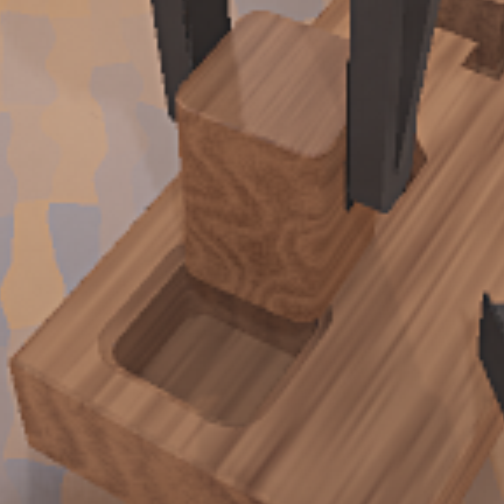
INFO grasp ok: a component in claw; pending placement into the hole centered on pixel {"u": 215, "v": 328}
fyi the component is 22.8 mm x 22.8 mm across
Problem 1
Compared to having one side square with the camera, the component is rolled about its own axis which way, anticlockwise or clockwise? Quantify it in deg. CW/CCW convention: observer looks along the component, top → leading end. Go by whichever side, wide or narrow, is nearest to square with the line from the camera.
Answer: Clockwise, 28 degrees
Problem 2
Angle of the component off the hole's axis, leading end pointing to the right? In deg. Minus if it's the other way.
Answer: 0
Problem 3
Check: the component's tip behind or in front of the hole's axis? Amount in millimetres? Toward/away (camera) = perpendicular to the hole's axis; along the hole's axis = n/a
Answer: Behind, 15.0 mm
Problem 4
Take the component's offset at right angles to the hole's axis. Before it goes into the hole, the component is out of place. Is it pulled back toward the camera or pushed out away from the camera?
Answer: Pushed out
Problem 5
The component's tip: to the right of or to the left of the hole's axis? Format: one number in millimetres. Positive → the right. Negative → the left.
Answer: 9.6
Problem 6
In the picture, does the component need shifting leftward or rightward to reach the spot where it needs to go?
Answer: It needs shifting leftward.
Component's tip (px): (281, 248)
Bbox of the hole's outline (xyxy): [100, 242, 328, 424]
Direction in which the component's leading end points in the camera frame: [0.05, 0.76, 0.64]
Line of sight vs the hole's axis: 36 degrees
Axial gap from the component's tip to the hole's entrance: 0.2 mm
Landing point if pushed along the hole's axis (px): (281, 249)
